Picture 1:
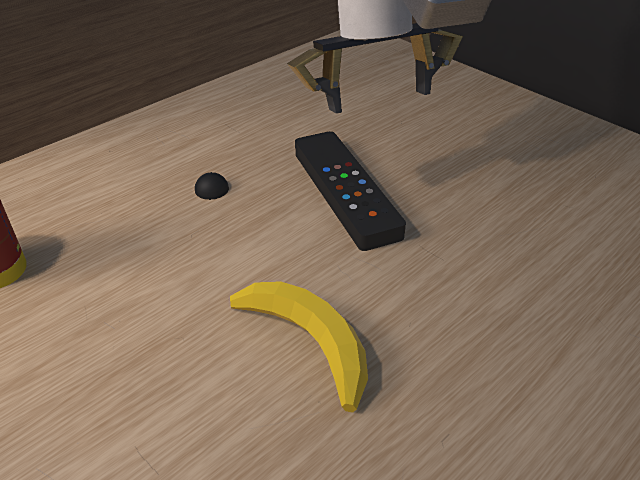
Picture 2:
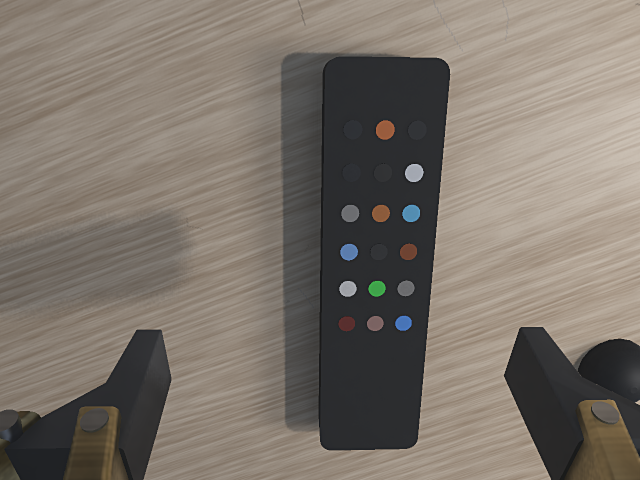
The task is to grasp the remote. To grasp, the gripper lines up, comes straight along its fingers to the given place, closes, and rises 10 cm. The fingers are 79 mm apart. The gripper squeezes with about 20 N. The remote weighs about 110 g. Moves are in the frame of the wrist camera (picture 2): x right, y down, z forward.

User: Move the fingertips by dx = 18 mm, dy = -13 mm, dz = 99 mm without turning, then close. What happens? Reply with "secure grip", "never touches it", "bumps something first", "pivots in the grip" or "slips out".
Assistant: secure grip

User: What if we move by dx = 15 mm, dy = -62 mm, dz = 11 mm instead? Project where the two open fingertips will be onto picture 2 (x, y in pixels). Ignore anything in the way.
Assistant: (240, 94) and (551, 99)

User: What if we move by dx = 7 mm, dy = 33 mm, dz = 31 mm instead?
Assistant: (223, 444) and (493, 440)
